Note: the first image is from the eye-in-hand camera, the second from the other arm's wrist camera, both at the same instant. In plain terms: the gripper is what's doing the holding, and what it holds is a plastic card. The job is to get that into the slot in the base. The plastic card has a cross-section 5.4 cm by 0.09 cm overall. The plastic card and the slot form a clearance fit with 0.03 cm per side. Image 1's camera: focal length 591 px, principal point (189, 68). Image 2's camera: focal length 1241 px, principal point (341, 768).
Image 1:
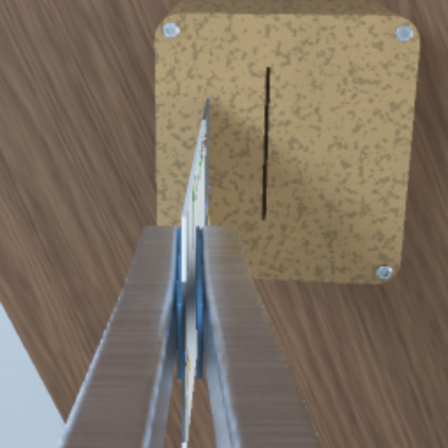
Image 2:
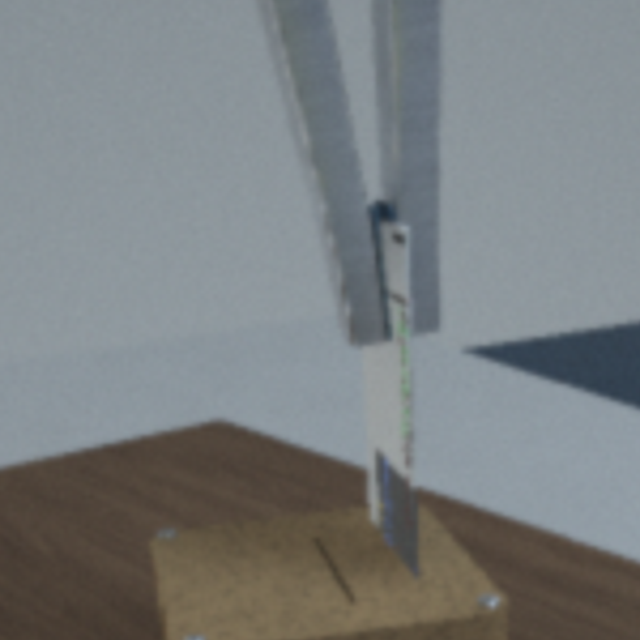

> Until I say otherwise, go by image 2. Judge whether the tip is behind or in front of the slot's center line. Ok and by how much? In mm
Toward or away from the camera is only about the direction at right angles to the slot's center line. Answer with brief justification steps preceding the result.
Image 2: tip at (393, 547), slot at (333, 568)
Image 1: tip at (207, 173), slot at (265, 146)
Let g be the gap along the axis, d the offset away from image 2's camera, and s the offset to the right in image 2
s ≈ 17.1 mm
In image 2 it looks 4.9 mm out along the axis: 0.94 g + 0.35 d - 0.01 s = 4.9
In image 1 it looks 7.2 mm out along the axis: 0.35 g + 0.89 d - 0.31 s = 7.2
Solving: g = 0.2 mm, d = 14.0 mm
So: 14.0 mm behind
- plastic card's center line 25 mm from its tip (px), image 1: (203, 205)
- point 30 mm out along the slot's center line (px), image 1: (269, 182)
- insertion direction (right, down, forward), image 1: [0.09, -0.22, 0.97]
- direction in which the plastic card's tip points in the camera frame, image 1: [0.09, -0.22, 0.97]
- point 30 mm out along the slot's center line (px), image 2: (326, 460)
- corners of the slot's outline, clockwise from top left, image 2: (313, 538), (318, 538), (356, 602), (350, 603)
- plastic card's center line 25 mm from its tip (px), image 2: (389, 460)
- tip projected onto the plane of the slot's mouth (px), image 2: (393, 547)
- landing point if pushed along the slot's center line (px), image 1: (207, 172)
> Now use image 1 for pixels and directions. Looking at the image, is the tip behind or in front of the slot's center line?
behind
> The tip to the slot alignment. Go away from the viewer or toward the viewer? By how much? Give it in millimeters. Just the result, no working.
10.4 mm toward
